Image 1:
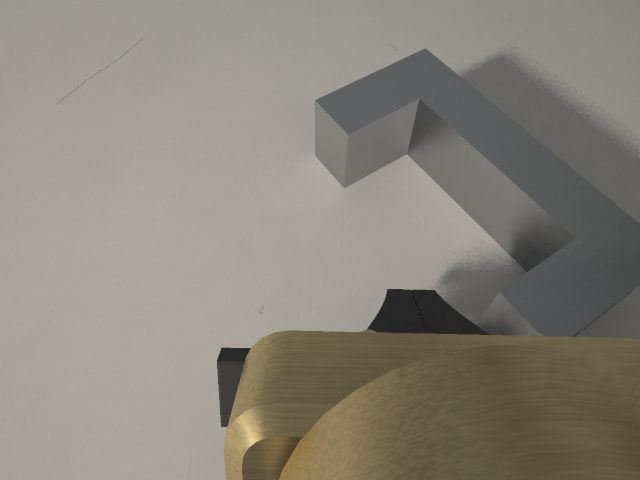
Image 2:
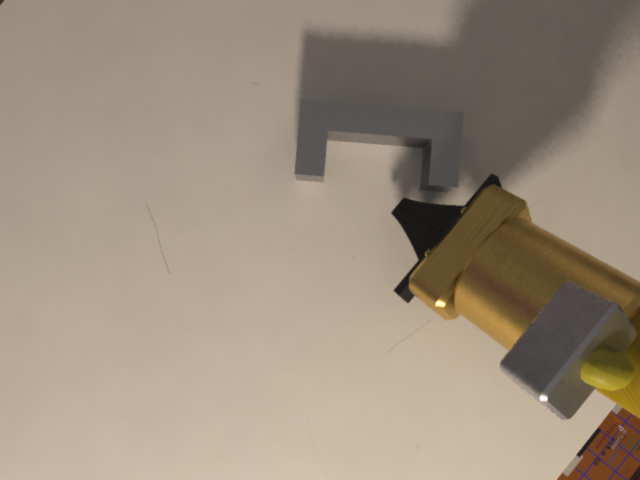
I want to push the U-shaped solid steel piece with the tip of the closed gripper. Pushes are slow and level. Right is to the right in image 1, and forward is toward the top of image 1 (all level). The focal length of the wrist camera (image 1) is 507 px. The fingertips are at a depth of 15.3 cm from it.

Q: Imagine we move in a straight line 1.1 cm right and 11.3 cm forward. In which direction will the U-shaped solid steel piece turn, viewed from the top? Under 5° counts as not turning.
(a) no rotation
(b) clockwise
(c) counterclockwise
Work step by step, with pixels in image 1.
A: The push goes from (410, 295) to (409, 52).
In image 1, it goes mostly up.
The center of mass is at (479, 188).
The push's line passes left of the center of mass.
Pushing up, left of the center of mass, turns it clockwise.
Answer: b
